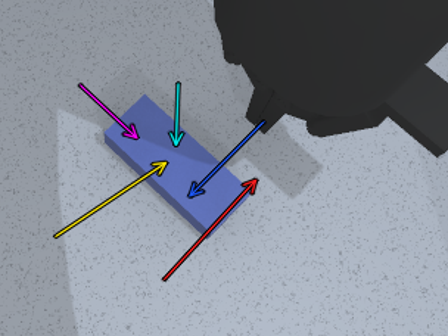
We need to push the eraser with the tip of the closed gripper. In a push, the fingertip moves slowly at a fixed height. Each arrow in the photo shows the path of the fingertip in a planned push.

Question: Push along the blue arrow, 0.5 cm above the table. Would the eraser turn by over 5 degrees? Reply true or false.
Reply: true
